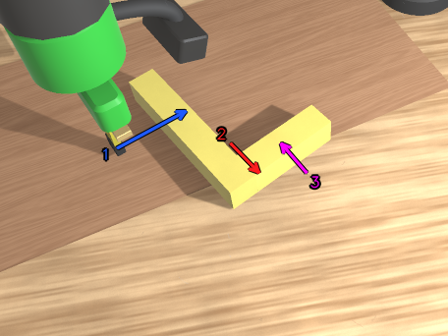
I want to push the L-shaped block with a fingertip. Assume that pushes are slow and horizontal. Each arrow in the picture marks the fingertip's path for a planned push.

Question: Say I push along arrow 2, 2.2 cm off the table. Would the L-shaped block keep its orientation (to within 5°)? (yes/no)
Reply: yes
